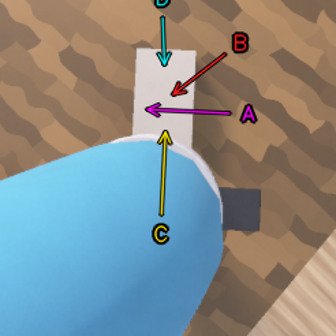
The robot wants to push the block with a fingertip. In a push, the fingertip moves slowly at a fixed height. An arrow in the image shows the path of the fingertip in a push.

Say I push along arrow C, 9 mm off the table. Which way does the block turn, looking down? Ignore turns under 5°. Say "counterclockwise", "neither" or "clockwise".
neither
